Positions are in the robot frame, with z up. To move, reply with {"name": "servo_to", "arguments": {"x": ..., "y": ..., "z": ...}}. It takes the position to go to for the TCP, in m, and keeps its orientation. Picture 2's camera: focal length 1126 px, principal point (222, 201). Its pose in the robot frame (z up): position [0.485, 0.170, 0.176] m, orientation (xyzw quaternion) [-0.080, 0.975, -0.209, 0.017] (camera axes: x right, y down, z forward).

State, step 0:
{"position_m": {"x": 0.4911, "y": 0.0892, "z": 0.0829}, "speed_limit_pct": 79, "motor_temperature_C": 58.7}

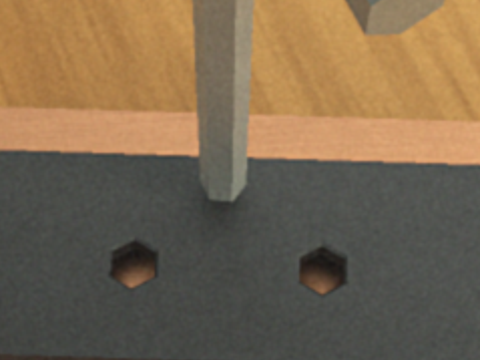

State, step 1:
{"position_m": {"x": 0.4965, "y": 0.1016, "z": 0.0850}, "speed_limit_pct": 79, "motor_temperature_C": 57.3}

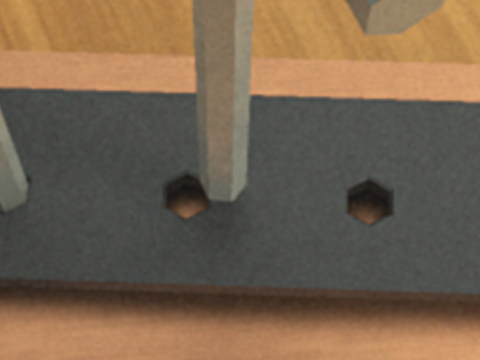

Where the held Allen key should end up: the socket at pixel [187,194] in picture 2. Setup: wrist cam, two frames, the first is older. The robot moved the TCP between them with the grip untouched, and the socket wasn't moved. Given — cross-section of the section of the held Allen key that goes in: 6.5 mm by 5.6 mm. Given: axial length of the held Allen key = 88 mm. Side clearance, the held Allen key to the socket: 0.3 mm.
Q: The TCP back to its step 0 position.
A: {"name": "servo_to", "arguments": {"x": 0.4911, "y": 0.0892, "z": 0.0829}}
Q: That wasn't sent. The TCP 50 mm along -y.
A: {"name": "servo_to", "arguments": {"x": 0.4965, "y": 0.0516, "z": 0.0850}}
